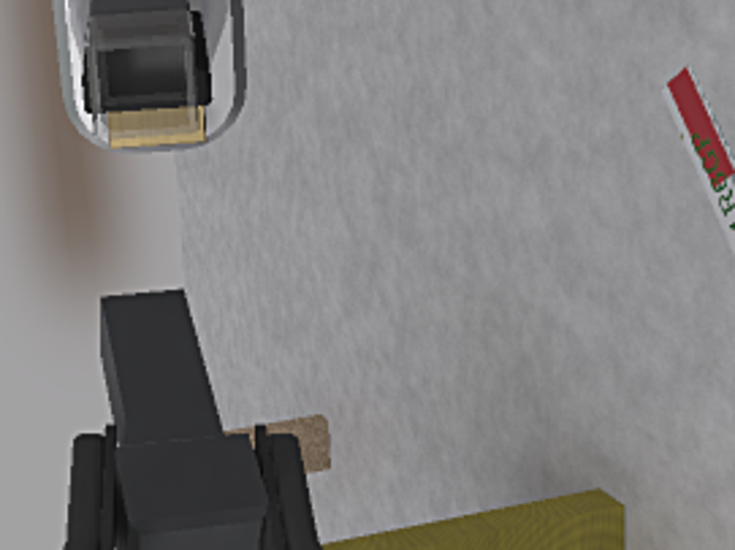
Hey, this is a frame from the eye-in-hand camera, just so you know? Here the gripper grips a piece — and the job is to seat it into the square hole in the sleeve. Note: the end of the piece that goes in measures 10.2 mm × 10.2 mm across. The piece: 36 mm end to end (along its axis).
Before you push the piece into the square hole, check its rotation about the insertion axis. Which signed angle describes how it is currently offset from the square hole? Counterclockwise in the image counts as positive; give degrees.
-4°
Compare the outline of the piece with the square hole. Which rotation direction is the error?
Clockwise
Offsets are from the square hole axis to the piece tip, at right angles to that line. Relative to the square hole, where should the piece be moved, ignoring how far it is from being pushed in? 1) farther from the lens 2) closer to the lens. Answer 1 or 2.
2
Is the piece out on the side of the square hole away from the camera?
Yes
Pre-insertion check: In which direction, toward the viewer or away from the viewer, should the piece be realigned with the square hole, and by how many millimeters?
Toward the viewer, 27.7 mm
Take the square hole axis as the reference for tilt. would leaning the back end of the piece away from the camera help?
no
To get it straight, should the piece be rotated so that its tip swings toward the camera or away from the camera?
Away from the camera
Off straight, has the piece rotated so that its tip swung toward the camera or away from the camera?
Toward the camera
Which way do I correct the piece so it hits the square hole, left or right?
right
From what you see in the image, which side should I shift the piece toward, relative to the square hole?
The right
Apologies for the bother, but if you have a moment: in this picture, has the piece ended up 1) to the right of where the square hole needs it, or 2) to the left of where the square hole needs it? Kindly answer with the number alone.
2
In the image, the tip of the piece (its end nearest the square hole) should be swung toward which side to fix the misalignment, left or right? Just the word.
right
